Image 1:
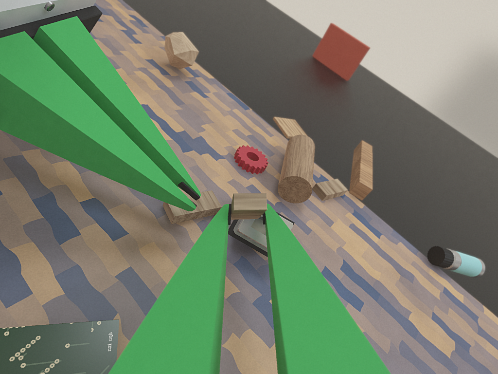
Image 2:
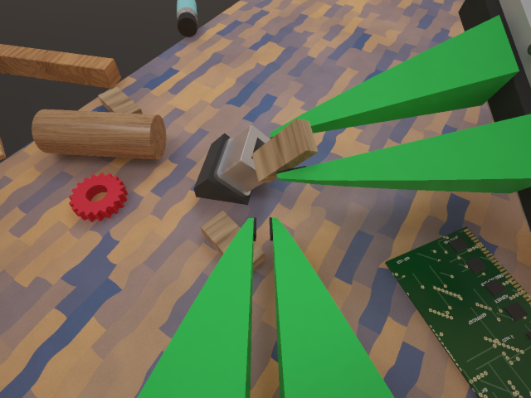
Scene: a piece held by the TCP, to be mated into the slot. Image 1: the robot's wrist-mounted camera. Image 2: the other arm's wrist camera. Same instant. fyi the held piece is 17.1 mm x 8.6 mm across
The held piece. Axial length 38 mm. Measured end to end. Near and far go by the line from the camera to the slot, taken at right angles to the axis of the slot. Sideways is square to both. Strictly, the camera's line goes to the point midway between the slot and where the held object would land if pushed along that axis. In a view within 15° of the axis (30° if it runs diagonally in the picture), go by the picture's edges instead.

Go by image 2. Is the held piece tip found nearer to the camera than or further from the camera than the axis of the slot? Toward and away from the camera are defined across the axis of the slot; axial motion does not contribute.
nearer
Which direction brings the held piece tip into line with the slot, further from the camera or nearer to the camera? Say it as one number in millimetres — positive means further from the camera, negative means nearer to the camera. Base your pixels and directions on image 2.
15.5
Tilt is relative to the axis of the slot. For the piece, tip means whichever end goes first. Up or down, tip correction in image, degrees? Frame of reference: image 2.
Up 2.6°
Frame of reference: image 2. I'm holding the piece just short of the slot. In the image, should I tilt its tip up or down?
Up
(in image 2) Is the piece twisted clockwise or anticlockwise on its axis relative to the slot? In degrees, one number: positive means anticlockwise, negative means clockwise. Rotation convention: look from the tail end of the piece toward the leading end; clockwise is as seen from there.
30.8
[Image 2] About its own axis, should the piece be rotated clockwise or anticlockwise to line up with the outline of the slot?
clockwise
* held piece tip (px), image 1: x=244, y=212
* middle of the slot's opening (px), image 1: x=266, y=227
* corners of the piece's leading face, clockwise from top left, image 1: x=230, y=206, x=257, y=205, x=257, y=219, x=230, y=219
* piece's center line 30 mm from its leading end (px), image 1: x=248, y=204
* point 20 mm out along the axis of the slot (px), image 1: x=271, y=226
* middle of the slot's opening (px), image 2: x=260, y=151
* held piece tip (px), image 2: x=261, y=168
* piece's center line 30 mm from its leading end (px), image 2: x=296, y=143
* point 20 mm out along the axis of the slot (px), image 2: x=282, y=136
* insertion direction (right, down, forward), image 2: [-0.66, 0.34, 0.68]
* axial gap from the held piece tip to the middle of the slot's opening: 6.5 mm
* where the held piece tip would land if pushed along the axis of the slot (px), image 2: x=253, y=172
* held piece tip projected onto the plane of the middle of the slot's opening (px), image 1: x=243, y=213
